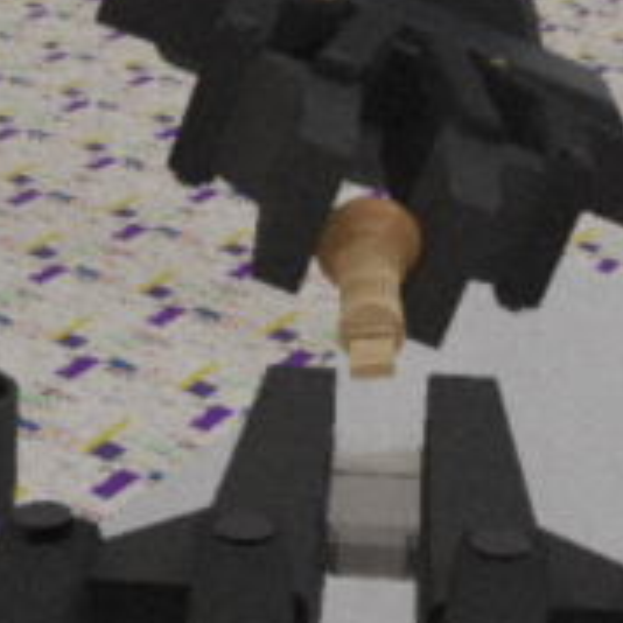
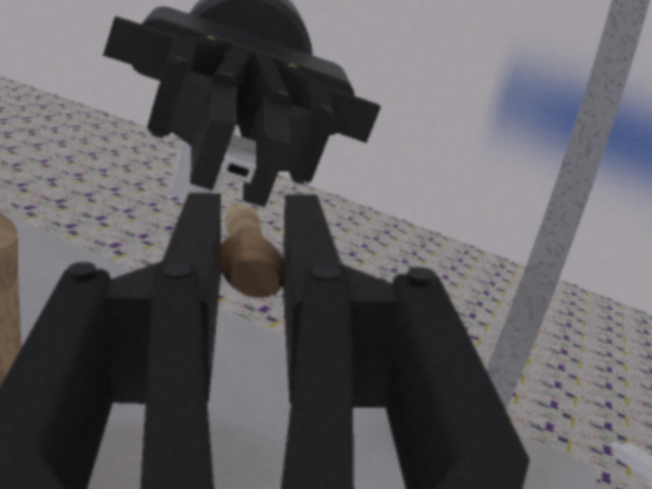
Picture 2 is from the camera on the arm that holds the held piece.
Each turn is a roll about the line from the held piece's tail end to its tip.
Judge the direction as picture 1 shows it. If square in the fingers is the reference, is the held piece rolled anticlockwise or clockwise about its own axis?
Anticlockwise
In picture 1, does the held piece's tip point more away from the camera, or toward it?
Toward
